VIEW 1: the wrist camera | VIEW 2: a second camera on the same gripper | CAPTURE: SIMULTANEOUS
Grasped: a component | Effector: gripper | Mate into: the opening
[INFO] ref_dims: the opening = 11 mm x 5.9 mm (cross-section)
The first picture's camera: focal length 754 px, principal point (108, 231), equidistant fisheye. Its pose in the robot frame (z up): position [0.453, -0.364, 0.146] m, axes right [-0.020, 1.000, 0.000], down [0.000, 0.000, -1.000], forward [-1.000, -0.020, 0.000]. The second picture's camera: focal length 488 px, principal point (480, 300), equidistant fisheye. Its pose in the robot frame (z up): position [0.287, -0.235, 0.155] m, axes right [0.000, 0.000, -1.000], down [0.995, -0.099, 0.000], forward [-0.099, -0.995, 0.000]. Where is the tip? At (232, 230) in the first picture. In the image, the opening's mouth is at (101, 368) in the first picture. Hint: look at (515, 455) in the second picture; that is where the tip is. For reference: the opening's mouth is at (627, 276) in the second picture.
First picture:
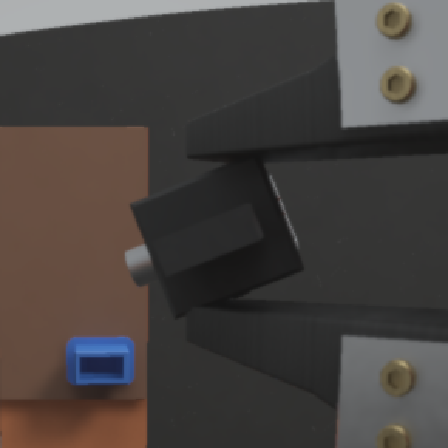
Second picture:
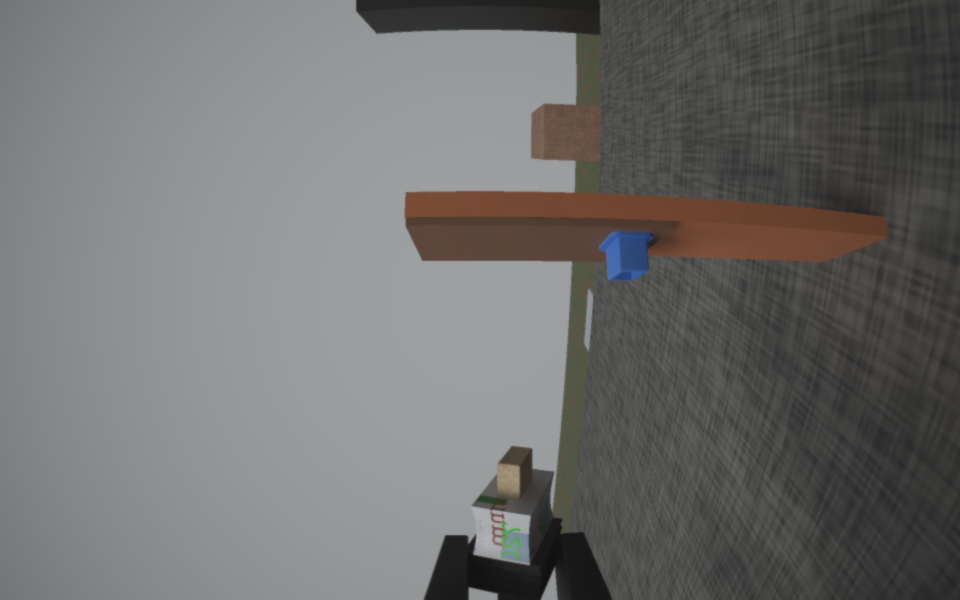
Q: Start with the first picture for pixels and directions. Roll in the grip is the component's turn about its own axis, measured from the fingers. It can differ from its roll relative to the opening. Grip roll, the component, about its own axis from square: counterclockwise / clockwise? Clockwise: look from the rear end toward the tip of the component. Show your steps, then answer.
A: Across its tip, its midline runs from (227, 218) to (237, 242)
Square in the fingers, that would run from (232, 217) to (232, 243)
So it's rolled about 21° counterclockwise
=> Counterclockwise
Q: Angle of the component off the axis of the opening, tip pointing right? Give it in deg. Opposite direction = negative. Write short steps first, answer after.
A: Tip at (232, 230)
30 mm back along its center line: (217, 236)
If it were straight, that would be at (272, 229)
The difference has a component of 53.3 px left
At about 6.48 px/mm, that's 53.3 / 6.48 = 8.2 mm
Its rear end leans asin(8.2 / 30) = 16° that way, so its tip points right
=> 16
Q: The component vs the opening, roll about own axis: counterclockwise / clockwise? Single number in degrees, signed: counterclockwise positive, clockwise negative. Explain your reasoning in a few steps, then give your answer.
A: Across its tip, its midline runs from (227, 218) to (237, 242)
Matched to the opening, that would run from (232, 217) to (232, 243)
So it's rolled about 22° counterclockwise
=> 22
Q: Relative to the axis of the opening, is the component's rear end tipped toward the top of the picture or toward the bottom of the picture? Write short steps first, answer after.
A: Tip at (232, 230)
30 mm back along its center line: (217, 236)
If it were straight, that would be at (272, 229)
The difference has a component of 6.1 px toward the bottom of the picture
At about 6.67 px/mm, that's 6.1 / 6.67 = 0.9 mm
Its rear end leans asin(0.9 / 30) = 2° that way, so its tip points toward the top of the picture
=> Down
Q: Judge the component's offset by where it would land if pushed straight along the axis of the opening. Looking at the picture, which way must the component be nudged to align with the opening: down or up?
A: Down
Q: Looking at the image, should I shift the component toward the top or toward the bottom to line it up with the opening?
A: Shift it toward the bottom of the image.
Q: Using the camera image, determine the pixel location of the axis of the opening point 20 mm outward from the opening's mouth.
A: (104, 384)
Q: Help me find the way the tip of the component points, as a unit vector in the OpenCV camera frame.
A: [0.24, -0.03, 0.97]
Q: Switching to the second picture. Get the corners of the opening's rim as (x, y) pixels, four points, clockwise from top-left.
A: (612, 279), (623, 271), (643, 272), (631, 279)
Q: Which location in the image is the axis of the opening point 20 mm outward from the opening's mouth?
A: (630, 346)
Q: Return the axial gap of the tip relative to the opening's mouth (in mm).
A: 45.7
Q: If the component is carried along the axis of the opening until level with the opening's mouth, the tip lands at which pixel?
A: (514, 254)
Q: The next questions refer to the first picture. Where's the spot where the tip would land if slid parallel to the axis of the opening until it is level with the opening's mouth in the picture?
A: (195, 230)
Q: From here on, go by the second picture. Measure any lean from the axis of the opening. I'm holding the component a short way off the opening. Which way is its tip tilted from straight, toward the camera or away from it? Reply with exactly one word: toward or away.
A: toward
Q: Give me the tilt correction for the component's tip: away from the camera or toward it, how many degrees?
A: Away from the camera, 16°
